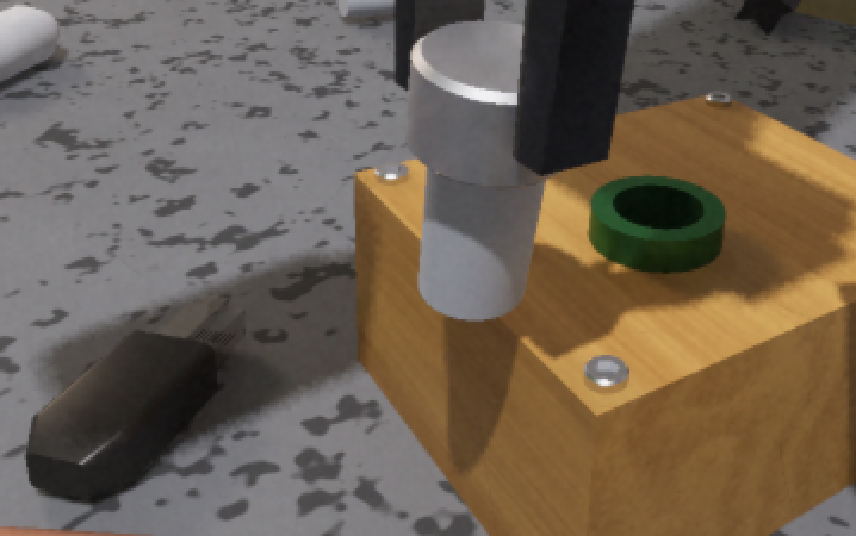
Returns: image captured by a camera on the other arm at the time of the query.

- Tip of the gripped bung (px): (472, 284)
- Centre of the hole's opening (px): (658, 206)
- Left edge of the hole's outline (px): (612, 203)
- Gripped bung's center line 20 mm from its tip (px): (487, 169)
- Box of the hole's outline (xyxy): [612, 185, 704, 229]
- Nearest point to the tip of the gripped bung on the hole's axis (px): (659, 195)
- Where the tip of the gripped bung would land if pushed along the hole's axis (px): (471, 297)
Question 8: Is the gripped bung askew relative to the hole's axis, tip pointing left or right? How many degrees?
5° left
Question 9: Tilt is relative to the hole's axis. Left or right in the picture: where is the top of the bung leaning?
Right
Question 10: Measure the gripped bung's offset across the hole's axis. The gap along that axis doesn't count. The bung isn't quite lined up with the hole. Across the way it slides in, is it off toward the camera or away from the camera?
toward
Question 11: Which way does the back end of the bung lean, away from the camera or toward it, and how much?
Toward the camera, 6 degrees.
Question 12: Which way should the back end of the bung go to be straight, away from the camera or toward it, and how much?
Away from the camera, 6 degrees.
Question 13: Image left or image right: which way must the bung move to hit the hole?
Image right
